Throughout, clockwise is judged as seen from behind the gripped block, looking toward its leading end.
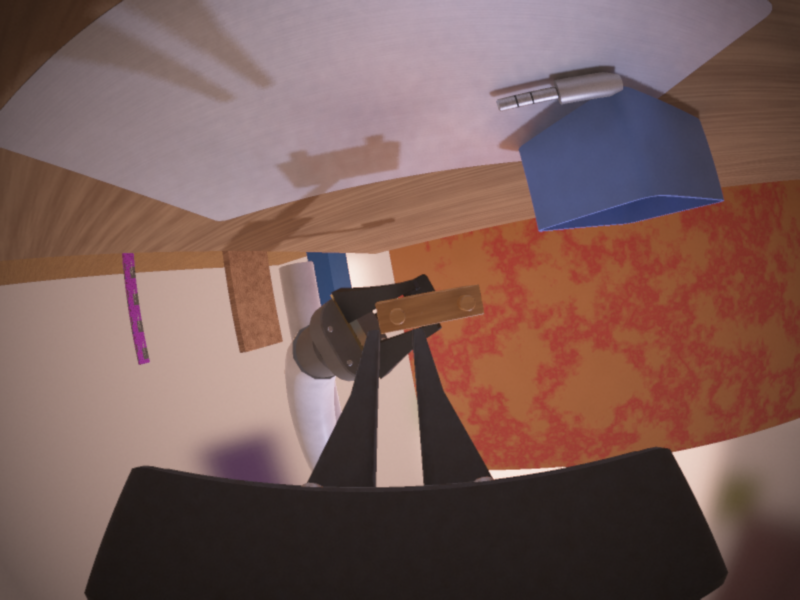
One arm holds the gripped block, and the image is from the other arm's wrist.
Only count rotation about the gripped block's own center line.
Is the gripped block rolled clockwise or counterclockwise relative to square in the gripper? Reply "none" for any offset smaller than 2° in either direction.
Counterclockwise
